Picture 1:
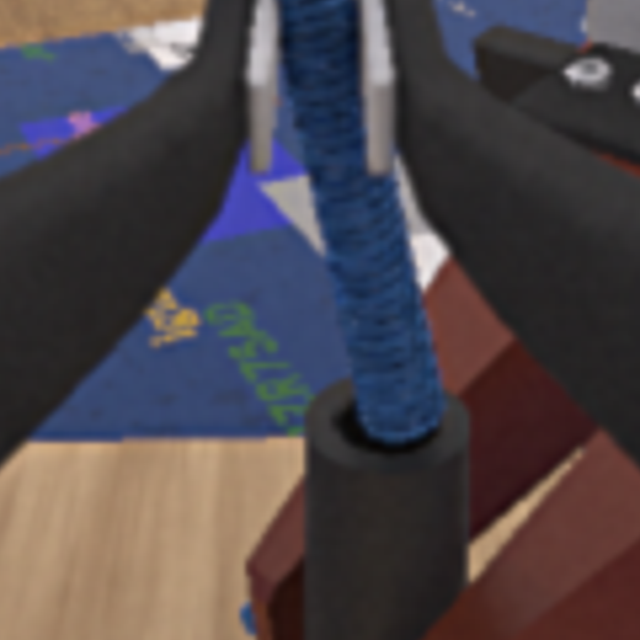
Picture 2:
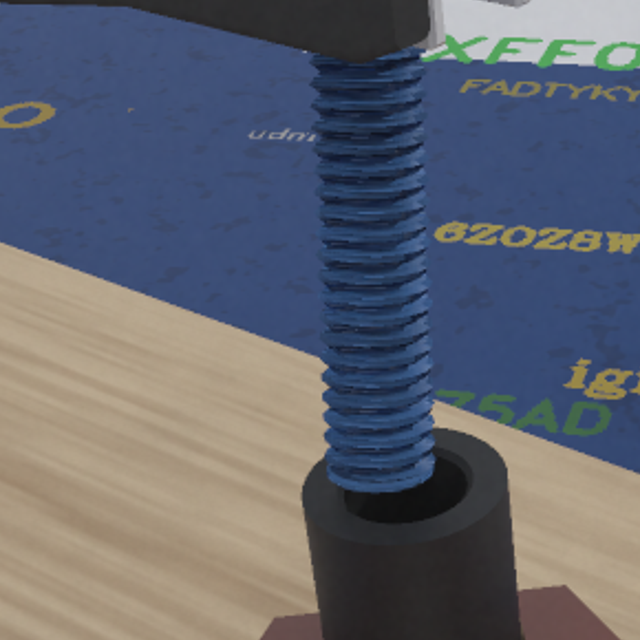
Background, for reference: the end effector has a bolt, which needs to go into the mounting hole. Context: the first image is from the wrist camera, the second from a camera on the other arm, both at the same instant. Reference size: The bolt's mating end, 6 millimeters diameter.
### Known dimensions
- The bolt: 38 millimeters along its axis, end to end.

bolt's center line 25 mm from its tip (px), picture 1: (328, 69)
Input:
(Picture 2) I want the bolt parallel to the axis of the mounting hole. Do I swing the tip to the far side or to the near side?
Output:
far side
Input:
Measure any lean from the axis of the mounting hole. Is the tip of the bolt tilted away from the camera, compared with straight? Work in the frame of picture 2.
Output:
No
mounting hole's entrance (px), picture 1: (386, 419)
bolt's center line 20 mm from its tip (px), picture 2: (369, 105)
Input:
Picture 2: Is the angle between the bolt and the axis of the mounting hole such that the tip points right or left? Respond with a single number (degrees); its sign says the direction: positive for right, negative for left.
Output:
-5
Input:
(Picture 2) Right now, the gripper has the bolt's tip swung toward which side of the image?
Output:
Left
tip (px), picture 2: (380, 473)
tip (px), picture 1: (403, 411)
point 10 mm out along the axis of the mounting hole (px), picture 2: (386, 323)
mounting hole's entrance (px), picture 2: (405, 483)
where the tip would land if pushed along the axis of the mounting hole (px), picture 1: (403, 425)
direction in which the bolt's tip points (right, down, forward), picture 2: [-0.01, 0.96, 0.29]
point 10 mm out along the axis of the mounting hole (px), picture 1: (387, 278)
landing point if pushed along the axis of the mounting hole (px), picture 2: (382, 489)
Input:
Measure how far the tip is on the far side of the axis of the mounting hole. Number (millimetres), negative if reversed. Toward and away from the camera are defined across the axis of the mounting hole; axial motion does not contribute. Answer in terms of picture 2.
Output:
0
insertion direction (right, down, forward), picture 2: [0.05, 0.87, 0.49]
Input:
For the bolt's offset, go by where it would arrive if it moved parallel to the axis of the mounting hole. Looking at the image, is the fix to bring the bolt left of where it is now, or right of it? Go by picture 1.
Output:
The fix is to bring it left.
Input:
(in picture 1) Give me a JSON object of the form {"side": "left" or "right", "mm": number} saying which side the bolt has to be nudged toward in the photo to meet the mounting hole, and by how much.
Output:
{"side": "left", "mm": 1}
